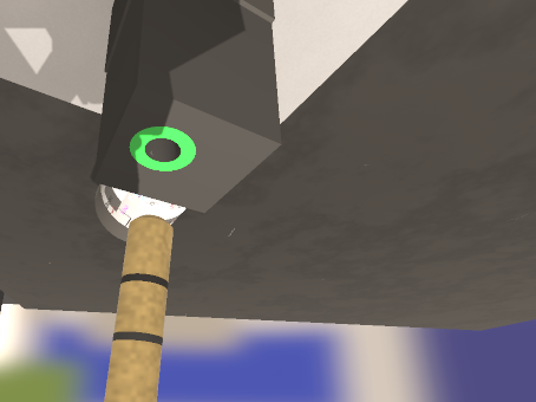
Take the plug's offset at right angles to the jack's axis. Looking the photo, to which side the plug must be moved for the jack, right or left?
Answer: Right
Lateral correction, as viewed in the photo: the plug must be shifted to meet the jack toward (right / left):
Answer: Right
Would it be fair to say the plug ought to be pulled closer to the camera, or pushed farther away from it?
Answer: pushed
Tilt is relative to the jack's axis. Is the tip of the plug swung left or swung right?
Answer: It's swung right.
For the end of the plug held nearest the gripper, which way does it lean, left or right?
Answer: left
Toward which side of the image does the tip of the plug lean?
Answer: Right
